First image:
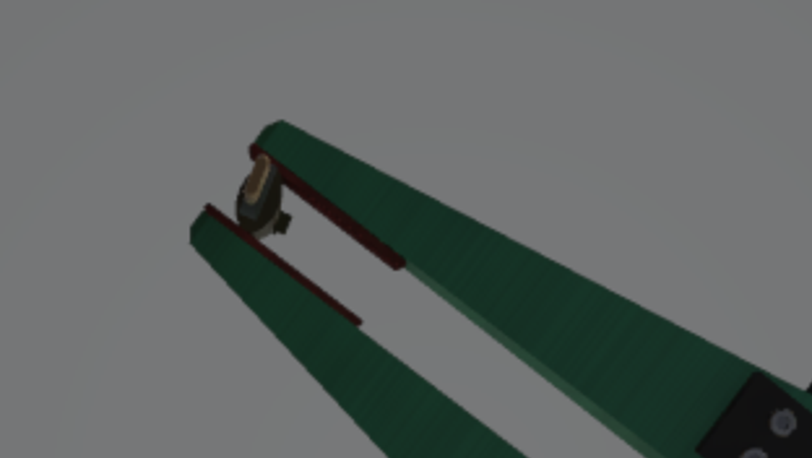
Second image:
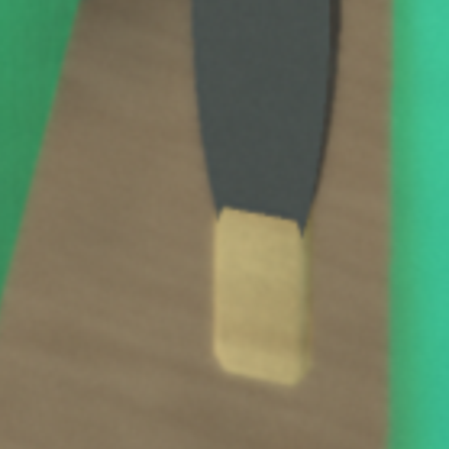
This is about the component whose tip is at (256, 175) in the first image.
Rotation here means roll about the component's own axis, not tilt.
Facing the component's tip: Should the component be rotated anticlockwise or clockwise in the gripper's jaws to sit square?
Clockwise
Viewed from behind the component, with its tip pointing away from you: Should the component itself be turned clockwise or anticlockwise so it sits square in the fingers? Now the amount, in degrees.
15 deg anticlockwise
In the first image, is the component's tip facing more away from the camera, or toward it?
Toward
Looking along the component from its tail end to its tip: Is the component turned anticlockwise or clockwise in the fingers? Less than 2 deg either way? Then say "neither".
Clockwise
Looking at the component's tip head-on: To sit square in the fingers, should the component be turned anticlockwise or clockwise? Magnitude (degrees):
15 deg clockwise
